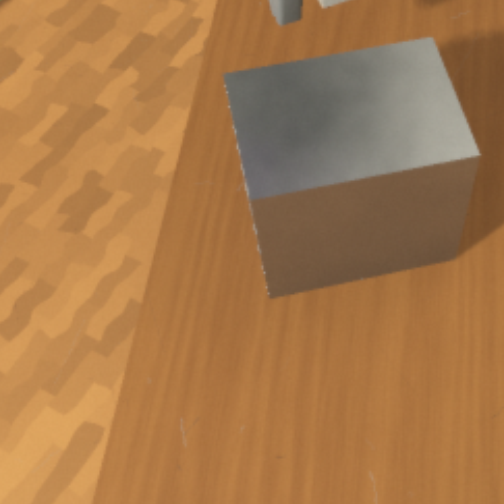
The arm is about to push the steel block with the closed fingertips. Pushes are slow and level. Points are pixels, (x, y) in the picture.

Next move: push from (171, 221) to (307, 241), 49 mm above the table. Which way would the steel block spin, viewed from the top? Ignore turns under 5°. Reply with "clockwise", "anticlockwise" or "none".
anticlockwise

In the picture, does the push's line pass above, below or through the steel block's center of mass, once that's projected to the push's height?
Below it

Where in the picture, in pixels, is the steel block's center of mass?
(347, 173)

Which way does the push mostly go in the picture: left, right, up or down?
right
